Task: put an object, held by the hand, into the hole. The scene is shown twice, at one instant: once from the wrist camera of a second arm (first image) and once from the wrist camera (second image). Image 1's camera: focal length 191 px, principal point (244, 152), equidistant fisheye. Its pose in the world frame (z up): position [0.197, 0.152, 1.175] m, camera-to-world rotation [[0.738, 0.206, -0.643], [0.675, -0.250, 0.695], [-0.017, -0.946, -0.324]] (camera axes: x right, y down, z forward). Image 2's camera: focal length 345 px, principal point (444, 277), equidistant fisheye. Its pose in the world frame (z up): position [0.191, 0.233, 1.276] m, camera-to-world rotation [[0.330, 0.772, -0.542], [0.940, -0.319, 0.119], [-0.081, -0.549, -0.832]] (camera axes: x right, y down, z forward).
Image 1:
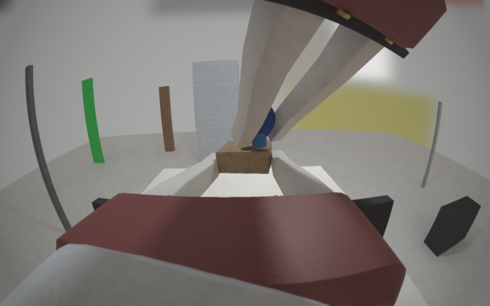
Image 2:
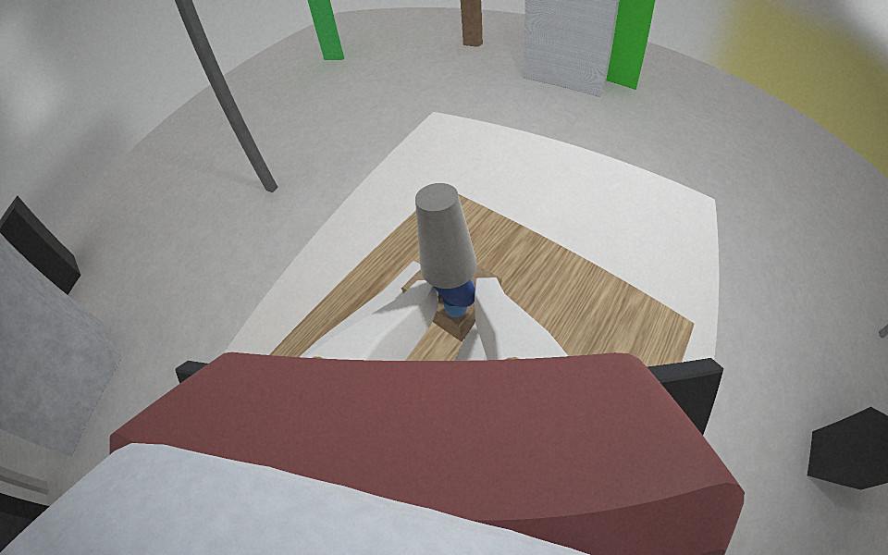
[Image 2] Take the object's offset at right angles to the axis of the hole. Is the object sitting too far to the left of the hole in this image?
No
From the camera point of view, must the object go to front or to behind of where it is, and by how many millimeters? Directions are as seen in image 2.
To behind, 8.5 mm
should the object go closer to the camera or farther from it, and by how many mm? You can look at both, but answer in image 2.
farther from the camera, 8.5 mm
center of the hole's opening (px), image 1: (248, 148)
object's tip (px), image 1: (259, 146)
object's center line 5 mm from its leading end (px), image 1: (259, 139)
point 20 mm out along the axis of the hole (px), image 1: (246, 121)
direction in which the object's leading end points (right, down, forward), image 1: [0.07, 0.95, 0.30]
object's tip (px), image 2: (455, 307)
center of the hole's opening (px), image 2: (447, 296)
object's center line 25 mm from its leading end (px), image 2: (450, 276)
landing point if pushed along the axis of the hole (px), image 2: (456, 310)
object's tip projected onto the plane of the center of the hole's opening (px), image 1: (259, 149)
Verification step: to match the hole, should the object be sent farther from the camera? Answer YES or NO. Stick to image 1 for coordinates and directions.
YES
